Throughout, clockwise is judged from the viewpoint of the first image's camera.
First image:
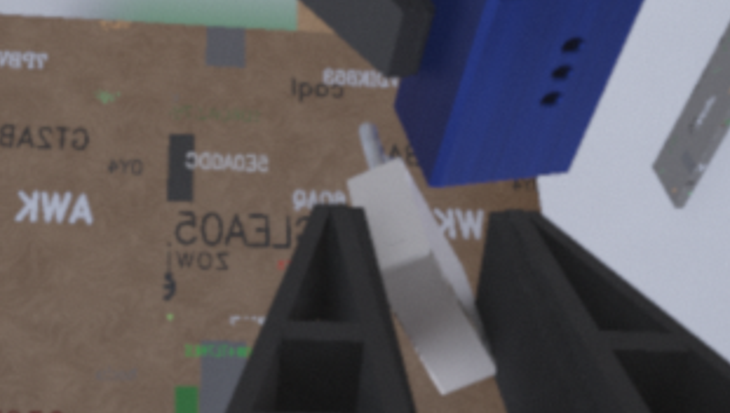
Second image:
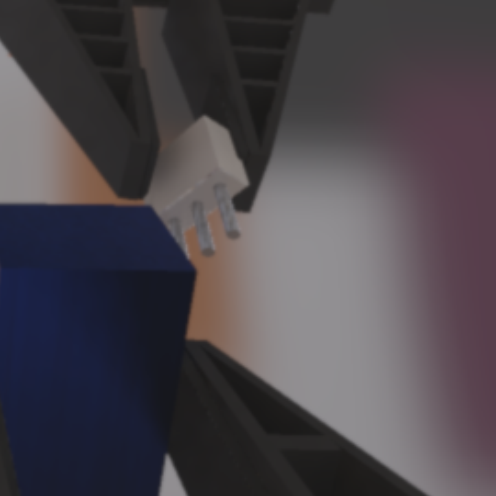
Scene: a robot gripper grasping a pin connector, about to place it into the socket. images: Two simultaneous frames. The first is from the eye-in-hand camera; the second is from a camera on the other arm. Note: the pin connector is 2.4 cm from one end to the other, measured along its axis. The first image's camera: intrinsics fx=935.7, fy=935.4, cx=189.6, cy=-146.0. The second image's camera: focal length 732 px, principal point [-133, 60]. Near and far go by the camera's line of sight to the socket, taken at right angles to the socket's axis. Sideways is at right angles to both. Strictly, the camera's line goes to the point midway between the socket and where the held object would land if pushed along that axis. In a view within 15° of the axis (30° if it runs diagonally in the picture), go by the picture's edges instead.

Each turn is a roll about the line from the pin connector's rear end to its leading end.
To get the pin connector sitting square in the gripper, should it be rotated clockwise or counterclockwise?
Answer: Clockwise
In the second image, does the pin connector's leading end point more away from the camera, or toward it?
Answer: Toward
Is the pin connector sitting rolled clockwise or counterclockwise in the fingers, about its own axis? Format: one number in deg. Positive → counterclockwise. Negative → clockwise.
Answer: 31
